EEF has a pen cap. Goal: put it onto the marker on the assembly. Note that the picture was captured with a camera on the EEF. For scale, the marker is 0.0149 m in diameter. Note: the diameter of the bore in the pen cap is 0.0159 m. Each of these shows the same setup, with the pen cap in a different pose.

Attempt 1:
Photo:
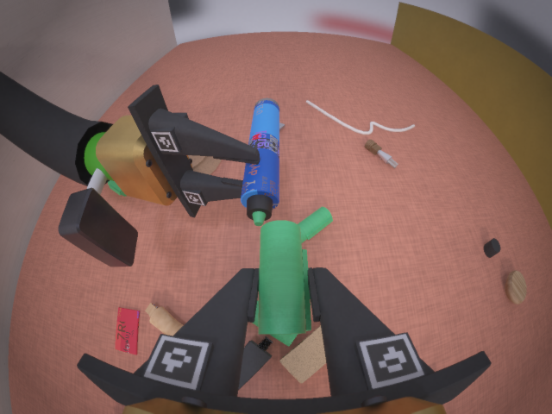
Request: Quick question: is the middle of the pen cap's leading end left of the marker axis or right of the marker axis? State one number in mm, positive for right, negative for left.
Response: 11
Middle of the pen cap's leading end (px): x=280, y=230
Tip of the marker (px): x=258, y=224
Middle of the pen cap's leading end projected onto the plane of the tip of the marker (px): x=280, y=217
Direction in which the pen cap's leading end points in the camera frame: [-0.01, -0.85, 0.53]
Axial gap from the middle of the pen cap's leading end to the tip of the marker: 7 mm

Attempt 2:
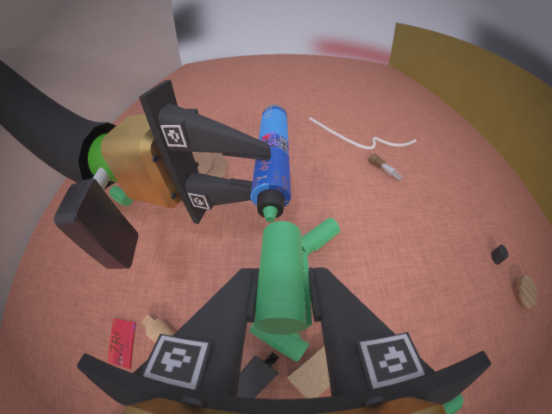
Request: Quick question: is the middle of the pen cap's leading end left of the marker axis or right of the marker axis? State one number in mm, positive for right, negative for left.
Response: 6
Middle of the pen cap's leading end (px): x=282, y=234
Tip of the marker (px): x=269, y=219
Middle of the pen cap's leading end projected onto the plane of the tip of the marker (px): x=281, y=227
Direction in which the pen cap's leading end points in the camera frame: [0.02, -0.65, 0.76]
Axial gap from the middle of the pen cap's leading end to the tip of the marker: 5 mm

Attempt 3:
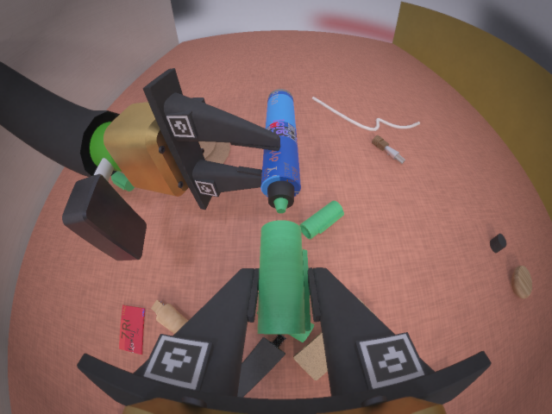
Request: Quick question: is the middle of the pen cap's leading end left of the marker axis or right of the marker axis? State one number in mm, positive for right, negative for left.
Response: 0
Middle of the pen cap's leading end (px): x=281, y=230
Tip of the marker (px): x=281, y=211
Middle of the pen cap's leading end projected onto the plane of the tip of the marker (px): x=281, y=211
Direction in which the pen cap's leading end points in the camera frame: [0.00, -0.85, 0.53]
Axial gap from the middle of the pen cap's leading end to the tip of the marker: 11 mm

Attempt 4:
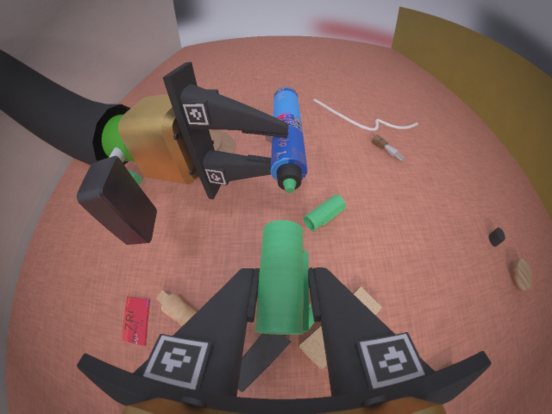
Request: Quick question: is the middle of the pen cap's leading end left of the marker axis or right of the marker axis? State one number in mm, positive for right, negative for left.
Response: -4
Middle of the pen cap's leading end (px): x=283, y=230
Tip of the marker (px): x=289, y=190
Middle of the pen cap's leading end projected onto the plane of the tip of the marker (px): x=282, y=191
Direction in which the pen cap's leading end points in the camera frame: [0.04, -0.83, 0.56]
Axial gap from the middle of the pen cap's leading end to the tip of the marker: 24 mm

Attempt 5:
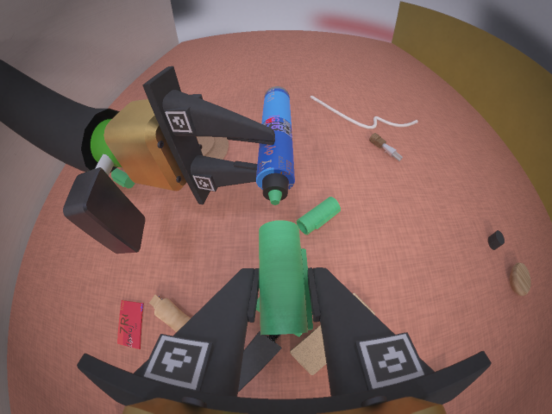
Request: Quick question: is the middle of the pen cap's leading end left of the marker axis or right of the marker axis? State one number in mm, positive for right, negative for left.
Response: 2
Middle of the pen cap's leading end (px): x=278, y=229
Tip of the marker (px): x=275, y=202
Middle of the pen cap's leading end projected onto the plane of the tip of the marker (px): x=279, y=202
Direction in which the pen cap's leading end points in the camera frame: [-0.05, -0.85, 0.52]
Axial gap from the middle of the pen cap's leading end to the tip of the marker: 16 mm

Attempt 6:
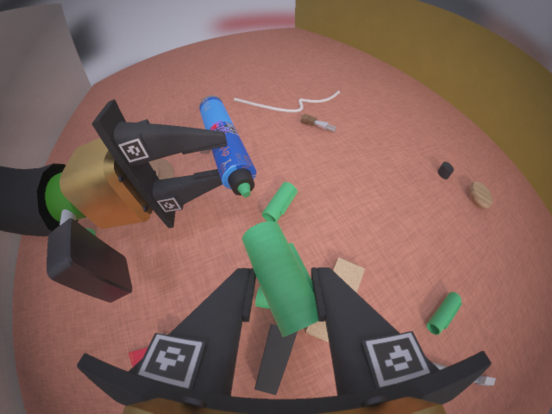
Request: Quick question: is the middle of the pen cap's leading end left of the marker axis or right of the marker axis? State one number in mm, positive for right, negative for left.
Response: -1
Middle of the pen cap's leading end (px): x=260, y=233
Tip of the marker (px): x=246, y=194
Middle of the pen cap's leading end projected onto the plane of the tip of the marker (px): x=243, y=191
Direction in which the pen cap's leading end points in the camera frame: [-0.40, -0.77, 0.50]
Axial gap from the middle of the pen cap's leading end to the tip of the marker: 27 mm
